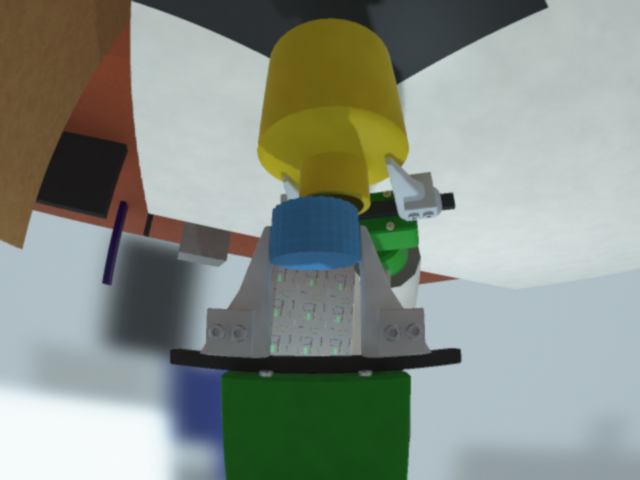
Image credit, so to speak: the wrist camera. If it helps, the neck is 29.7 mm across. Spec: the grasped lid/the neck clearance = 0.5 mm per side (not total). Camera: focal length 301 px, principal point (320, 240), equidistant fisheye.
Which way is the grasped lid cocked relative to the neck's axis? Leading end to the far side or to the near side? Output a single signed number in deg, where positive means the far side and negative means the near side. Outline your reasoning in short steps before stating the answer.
If it were straight, the grasped lid would be seen about 68° from end-on
It's seen about 69° from end-on
Its tail end leans 69 - 68 = 1° to the far side, so its leading end points to the near side
Answer: -1
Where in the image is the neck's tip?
(334, 206)
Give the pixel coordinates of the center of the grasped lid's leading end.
(315, 213)
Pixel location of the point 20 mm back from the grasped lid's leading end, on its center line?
(315, 261)
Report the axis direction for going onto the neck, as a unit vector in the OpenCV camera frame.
[-0.01, -0.95, 0.30]
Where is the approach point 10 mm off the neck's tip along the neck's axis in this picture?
(335, 229)
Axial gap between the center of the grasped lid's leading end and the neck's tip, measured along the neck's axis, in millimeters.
2.9 mm
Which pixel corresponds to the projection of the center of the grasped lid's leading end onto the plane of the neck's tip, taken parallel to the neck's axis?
(315, 207)
